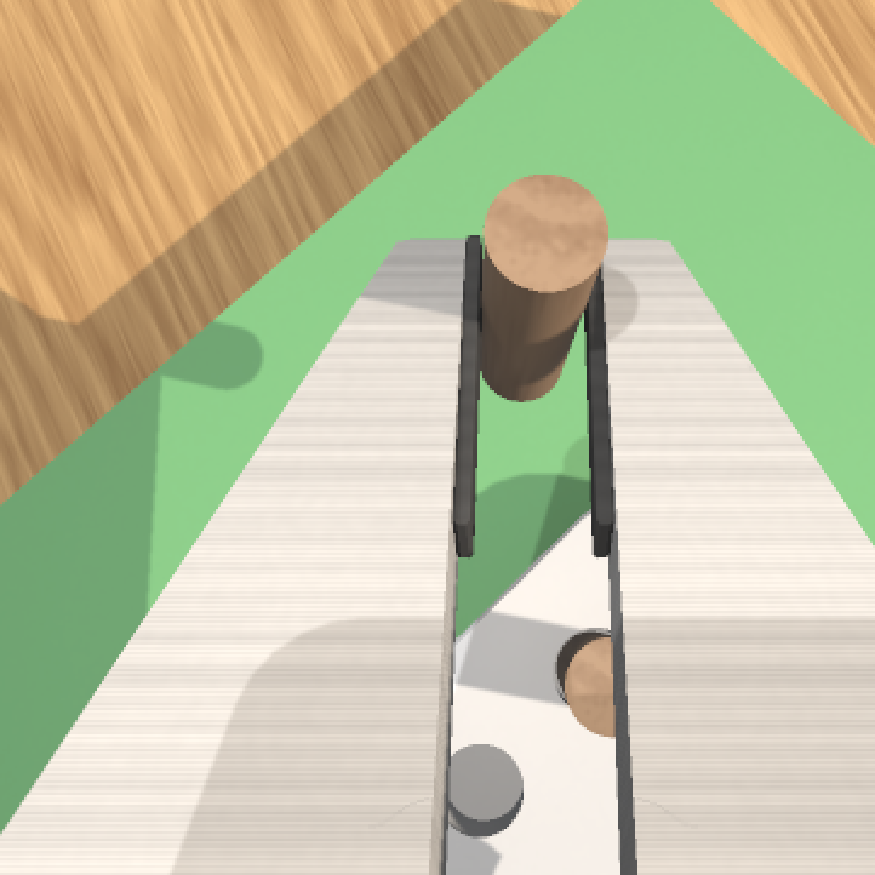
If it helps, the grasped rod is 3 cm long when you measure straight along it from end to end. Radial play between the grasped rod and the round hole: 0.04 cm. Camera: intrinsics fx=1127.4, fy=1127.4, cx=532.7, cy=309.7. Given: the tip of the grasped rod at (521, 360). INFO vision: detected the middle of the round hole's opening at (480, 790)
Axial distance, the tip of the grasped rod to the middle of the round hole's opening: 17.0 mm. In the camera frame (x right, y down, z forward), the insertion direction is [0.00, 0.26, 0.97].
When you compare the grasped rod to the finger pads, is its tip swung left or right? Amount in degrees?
3° left
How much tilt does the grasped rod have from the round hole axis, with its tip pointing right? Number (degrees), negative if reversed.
-3
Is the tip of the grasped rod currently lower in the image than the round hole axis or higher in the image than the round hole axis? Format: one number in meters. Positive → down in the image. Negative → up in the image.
-0.0332
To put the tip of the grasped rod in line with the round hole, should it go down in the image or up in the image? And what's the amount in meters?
0.0332 m down
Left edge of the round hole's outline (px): (436, 790)
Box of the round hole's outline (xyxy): [436, 743, 523, 837]
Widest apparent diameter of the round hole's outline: 94 px
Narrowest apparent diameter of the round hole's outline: 87 px
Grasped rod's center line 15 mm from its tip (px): (531, 308)
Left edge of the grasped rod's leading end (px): (479, 359)
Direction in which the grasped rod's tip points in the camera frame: [-0.05, 0.27, 0.96]
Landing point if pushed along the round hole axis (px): (523, 400)
